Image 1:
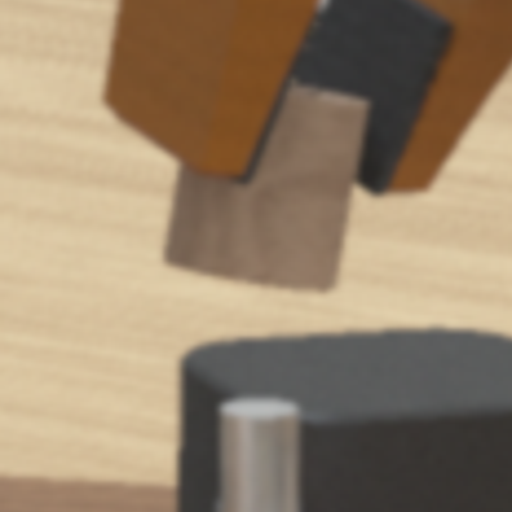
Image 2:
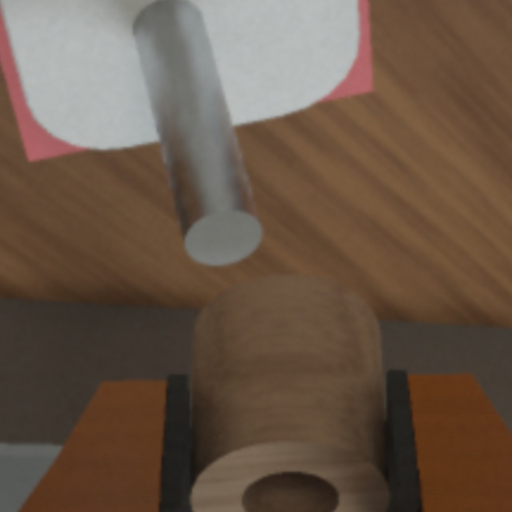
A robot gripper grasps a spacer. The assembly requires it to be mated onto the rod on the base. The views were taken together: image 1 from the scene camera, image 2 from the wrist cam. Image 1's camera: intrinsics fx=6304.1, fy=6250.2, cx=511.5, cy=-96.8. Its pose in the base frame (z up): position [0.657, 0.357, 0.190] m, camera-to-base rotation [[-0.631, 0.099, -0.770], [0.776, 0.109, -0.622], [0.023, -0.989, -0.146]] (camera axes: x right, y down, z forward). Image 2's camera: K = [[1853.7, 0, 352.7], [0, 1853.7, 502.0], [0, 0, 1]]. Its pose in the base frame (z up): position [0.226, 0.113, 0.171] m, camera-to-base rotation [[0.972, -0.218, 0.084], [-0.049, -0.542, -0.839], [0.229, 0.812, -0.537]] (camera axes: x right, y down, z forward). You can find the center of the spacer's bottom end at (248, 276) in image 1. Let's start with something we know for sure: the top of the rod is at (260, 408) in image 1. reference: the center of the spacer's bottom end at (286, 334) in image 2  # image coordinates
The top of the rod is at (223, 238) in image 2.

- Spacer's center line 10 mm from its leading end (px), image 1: (267, 168)
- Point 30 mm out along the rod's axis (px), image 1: (265, 87)
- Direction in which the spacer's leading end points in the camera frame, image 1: [-0.17, 0.99, 0.02]
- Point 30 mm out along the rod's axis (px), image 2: (294, 510)
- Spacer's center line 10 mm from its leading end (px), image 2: (288, 427)
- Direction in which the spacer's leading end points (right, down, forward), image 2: [-0.04, -0.82, 0.57]
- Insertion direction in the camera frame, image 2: [-0.23, -0.81, 0.54]
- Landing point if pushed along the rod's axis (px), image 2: (256, 223)
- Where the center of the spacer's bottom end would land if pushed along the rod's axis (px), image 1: (246, 415)
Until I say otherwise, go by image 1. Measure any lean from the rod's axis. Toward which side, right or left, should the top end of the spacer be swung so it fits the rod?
left
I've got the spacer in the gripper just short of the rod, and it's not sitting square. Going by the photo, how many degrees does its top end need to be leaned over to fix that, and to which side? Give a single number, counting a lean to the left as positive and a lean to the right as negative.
9°
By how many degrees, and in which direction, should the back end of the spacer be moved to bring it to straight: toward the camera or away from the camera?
7°, toward the camera
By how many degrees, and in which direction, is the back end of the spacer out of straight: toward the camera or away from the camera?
7°, away from the camera
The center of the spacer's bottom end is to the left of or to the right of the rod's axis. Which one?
Left
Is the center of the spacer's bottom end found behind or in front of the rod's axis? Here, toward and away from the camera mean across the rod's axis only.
In front
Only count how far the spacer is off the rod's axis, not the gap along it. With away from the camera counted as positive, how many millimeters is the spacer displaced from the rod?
-3.0 mm
